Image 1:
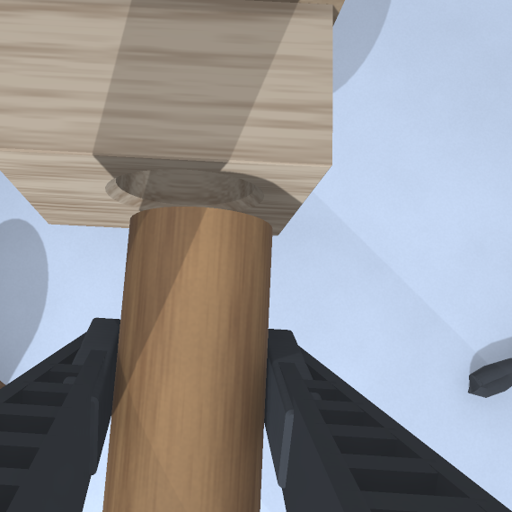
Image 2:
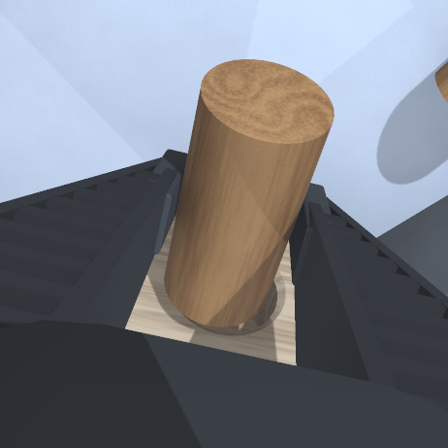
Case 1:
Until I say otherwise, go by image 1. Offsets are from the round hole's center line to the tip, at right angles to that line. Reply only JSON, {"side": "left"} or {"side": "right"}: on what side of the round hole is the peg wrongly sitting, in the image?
{"side": "right"}
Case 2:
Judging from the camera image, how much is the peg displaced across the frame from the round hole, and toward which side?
3.6 mm toward the right
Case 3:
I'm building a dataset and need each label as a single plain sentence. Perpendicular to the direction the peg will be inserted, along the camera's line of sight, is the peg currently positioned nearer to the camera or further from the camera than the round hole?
It is positioned nearer to the camera.
